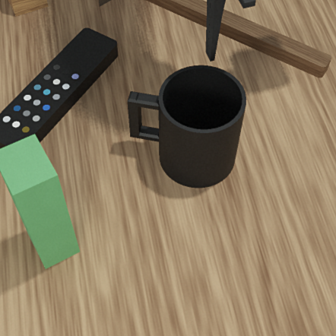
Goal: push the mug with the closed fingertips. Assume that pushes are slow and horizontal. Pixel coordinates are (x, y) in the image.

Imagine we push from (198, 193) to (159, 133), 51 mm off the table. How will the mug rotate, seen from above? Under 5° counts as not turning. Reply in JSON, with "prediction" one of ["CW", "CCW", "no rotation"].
{"prediction": "CW"}
